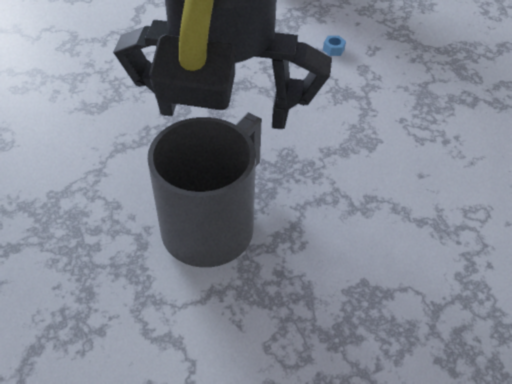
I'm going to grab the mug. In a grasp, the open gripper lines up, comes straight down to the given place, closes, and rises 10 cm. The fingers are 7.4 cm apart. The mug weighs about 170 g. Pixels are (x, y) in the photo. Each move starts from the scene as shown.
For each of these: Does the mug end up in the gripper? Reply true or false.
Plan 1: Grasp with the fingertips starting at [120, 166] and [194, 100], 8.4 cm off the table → false
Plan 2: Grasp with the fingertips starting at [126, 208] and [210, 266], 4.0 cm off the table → false
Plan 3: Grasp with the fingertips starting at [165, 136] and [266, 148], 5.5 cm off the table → true
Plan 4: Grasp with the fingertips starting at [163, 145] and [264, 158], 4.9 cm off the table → true
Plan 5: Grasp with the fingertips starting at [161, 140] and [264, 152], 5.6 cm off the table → true
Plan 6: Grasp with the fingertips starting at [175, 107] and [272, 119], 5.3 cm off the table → false
